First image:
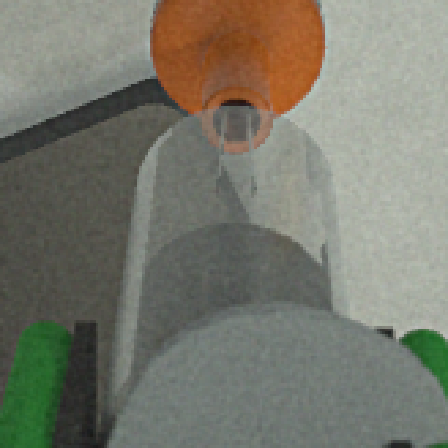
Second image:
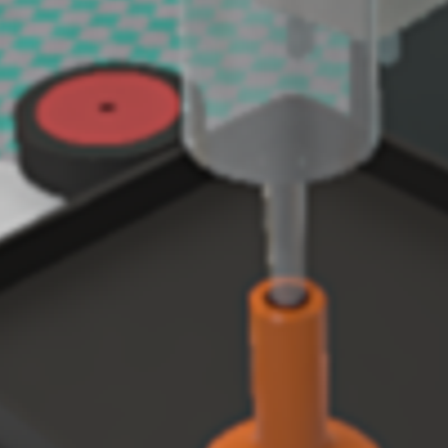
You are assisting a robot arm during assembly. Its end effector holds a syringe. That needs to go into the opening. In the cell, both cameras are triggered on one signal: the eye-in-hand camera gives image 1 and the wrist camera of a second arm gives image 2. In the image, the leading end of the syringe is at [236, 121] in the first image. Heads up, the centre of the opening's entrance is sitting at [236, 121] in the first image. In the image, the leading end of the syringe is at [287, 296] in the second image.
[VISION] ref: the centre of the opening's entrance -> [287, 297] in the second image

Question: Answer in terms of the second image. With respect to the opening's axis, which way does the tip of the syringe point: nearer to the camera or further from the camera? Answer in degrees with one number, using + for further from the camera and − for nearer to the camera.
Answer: 0.0
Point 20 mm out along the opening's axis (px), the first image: [235, 187]
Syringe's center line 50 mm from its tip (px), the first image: [234, 317]
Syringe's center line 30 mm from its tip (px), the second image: [279, 81]
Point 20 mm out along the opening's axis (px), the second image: [282, 156]
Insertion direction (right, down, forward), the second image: [0.07, 0.90, 0.42]
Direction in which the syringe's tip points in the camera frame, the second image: [0.07, 0.90, 0.42]
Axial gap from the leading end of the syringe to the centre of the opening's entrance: 0 mm
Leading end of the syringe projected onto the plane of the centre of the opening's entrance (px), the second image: [287, 297]
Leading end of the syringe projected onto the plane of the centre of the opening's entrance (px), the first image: [236, 121]
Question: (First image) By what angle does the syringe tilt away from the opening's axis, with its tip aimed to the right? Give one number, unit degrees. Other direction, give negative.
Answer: 0.0
